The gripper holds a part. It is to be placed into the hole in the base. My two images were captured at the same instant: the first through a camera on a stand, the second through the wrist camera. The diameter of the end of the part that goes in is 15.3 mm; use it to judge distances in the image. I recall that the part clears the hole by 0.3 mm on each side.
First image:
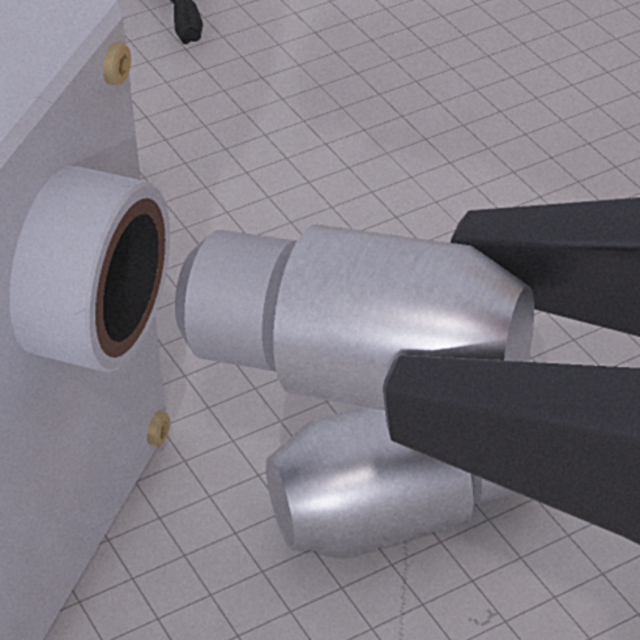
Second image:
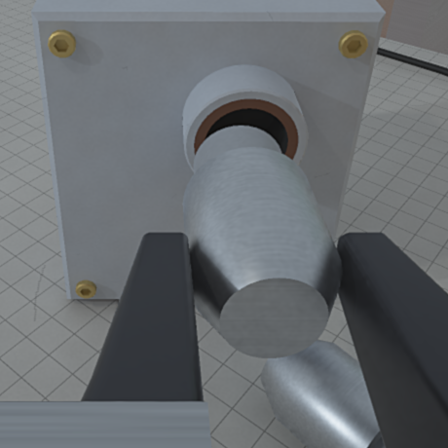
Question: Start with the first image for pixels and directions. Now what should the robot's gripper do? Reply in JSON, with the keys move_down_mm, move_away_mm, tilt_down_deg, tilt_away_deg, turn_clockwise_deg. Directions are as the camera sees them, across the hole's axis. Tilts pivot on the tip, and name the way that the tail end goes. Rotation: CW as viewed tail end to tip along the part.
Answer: {"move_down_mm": 0.2, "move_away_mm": 4.4, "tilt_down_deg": 4, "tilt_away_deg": 3, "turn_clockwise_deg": 0}
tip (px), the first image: (194, 291)
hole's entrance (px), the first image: (131, 278)
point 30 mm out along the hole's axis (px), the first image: (366, 333)
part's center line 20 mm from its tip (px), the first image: (355, 317)
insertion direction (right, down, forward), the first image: [-0.94, -0.22, 0.28]
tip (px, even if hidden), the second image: (236, 159)
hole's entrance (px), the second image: (245, 144)
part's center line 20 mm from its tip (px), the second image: (252, 226)
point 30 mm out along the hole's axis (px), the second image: (268, 253)
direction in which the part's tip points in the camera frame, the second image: [0.00, -0.50, 0.86]
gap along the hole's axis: 9.8 mm
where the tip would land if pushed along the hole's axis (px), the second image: (231, 130)
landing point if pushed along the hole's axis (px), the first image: (118, 273)
